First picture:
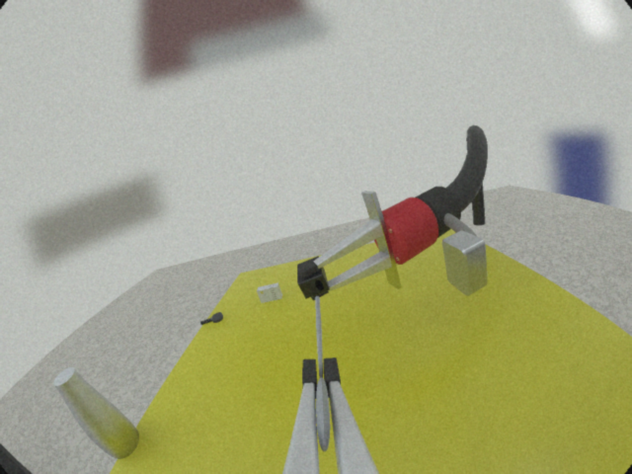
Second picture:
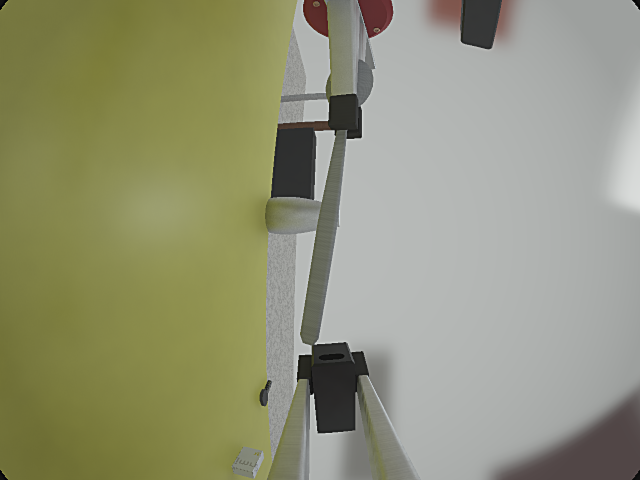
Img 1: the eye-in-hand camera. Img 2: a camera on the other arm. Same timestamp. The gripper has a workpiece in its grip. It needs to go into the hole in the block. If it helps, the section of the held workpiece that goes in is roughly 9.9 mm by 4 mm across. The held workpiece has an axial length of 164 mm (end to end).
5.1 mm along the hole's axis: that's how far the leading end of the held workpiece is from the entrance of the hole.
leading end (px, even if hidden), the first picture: [317, 299]
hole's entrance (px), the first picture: [319, 285]
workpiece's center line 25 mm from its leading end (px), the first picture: [318, 309]
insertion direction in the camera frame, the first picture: [-0.08, -0.32, 0.94]
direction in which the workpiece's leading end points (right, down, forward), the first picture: [-0.01, -0.12, 0.99]
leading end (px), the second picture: [308, 343]
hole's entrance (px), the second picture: [331, 356]
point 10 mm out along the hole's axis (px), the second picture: [330, 338]
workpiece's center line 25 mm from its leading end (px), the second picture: [315, 297]
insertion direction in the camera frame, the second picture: [0.06, 1.00, -0.02]
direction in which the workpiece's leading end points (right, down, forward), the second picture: [-0.16, 0.99, -0.02]
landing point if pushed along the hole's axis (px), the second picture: [308, 352]
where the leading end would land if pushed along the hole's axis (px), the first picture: [317, 296]

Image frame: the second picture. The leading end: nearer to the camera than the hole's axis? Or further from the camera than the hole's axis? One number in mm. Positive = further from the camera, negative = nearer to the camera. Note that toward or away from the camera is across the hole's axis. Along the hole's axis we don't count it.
+7.0

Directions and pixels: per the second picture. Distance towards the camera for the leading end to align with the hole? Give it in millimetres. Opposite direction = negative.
+7.0

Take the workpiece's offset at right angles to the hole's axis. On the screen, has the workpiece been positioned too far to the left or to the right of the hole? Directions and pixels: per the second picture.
It has been positioned too far to the left.

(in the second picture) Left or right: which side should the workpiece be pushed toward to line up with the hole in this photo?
right

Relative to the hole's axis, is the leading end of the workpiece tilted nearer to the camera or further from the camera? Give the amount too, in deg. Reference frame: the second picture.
further, 1°

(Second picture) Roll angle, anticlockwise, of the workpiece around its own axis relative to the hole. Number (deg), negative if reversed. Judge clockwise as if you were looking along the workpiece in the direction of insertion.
-21

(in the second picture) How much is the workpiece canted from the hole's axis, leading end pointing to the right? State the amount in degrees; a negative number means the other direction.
-12

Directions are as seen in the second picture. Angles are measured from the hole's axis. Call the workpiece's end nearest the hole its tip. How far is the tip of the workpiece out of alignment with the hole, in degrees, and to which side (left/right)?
12 degrees, left
